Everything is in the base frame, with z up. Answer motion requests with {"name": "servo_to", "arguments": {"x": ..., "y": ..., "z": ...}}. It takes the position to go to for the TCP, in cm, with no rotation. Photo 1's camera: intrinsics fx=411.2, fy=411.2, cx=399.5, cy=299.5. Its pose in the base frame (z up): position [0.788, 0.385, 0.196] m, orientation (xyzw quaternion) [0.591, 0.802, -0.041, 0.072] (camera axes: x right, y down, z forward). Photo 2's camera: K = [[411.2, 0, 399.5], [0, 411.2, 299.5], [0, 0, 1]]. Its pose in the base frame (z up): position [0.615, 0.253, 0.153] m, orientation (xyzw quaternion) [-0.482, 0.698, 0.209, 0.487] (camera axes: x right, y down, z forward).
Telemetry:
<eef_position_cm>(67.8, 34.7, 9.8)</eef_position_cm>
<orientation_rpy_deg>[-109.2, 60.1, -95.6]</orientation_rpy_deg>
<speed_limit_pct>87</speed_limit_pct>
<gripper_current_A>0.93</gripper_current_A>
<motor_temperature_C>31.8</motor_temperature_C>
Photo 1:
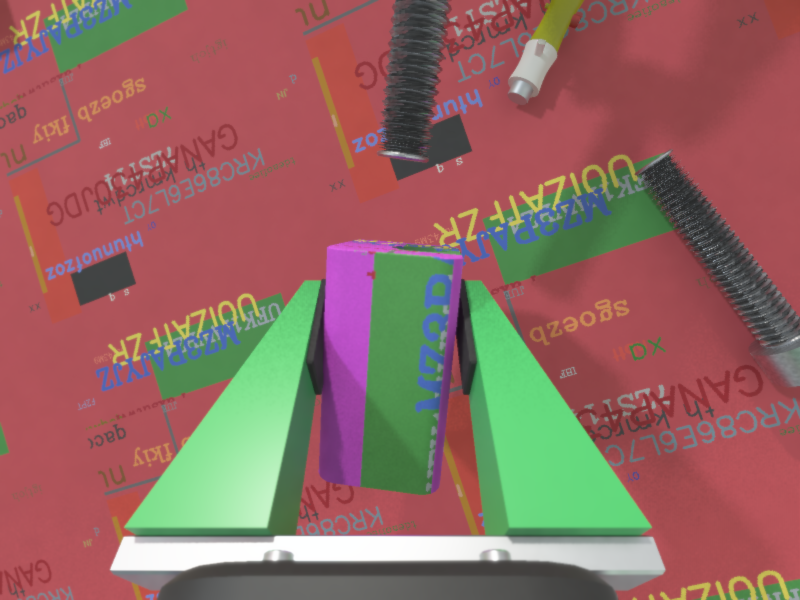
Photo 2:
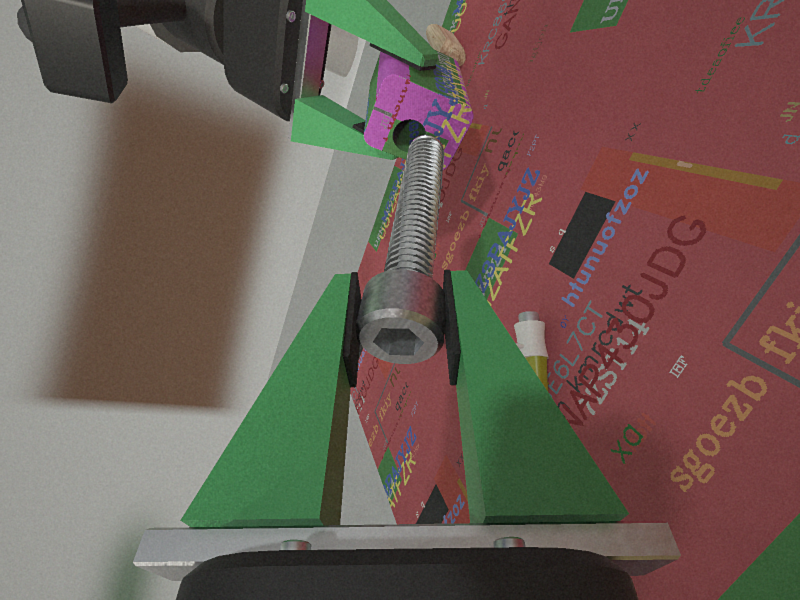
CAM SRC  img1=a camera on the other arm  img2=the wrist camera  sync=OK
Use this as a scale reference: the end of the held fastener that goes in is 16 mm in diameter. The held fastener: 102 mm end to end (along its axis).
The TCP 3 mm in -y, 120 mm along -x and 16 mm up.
{"name": "servo_to", "arguments": {"x": 55.8, "y": 34.4, "z": 11.4}}
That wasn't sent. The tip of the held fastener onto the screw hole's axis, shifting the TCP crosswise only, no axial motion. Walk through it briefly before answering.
Now at (67.8, 34.7, 9.8)
Move by (-0.1, 0.8, 0.4)
x: 67.8 - 0.1 = 67.7
y: 34.7 + 0.8 = 35.5
z: 9.8 + 0.4 = 10.2
Answer: {"name": "servo_to", "arguments": {"x": 67.7, "y": 35.5, "z": 10.2}}
